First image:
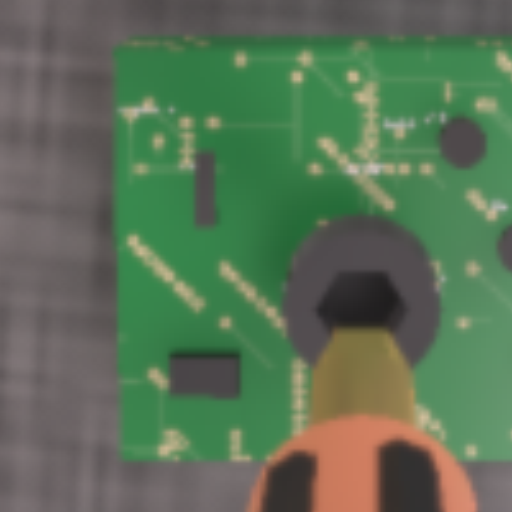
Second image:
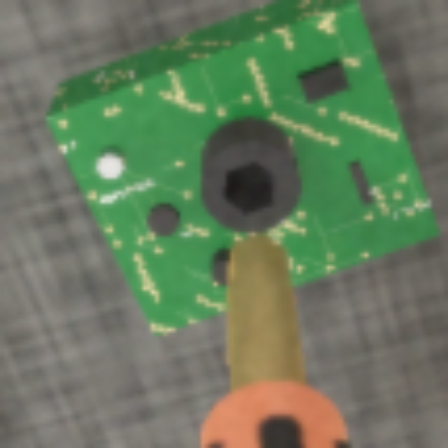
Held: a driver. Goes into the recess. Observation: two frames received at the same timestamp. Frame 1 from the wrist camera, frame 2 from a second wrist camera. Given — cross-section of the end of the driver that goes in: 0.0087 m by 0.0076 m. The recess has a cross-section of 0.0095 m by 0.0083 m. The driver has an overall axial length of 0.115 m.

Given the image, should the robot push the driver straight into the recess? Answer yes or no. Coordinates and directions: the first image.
Yes. It's lined up and straight, so guide it straight in.
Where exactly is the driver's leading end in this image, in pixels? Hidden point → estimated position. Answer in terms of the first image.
[362, 369]
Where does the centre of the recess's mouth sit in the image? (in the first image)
[361, 310]
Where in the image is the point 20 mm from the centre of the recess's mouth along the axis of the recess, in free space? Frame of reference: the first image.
[362, 357]
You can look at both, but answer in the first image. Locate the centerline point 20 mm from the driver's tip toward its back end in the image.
[362, 432]
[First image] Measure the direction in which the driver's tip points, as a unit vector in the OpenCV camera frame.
[0.00, 0.03, 1.00]
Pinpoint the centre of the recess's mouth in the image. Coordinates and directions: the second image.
[250, 188]
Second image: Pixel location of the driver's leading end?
[257, 258]
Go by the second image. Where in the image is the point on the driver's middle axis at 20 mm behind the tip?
[263, 332]
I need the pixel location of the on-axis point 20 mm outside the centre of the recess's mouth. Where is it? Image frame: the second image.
[255, 244]
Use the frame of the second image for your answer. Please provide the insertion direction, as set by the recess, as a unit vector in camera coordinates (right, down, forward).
[-0.08, -0.39, 0.92]
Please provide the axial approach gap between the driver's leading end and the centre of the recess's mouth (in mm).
25 mm
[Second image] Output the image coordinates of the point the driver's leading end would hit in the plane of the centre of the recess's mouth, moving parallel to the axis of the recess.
[250, 188]
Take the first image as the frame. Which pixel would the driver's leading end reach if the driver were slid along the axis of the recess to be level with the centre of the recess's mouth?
[361, 310]
